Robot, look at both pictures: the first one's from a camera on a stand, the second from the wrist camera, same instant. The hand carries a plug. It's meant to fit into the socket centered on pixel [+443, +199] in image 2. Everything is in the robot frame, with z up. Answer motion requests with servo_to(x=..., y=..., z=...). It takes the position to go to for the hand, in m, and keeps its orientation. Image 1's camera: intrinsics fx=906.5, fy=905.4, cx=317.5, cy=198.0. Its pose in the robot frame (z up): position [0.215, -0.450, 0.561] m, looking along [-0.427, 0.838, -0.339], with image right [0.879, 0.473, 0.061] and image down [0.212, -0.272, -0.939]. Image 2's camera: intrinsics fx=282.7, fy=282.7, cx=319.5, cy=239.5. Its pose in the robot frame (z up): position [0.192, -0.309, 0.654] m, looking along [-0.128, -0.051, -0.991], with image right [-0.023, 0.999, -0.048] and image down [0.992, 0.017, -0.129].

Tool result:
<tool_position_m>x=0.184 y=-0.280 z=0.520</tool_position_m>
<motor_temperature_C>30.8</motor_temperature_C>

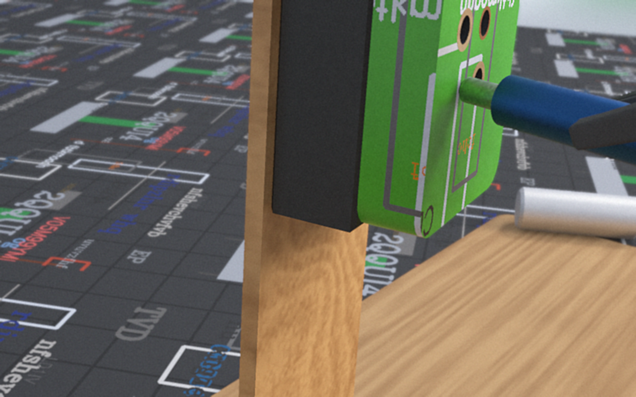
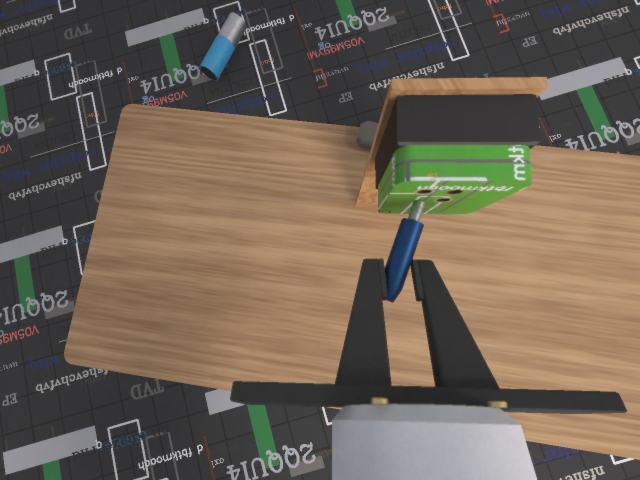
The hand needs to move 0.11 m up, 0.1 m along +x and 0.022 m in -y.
servo_to(x=0.284, y=-0.302, z=0.630)
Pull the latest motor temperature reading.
30.8 C
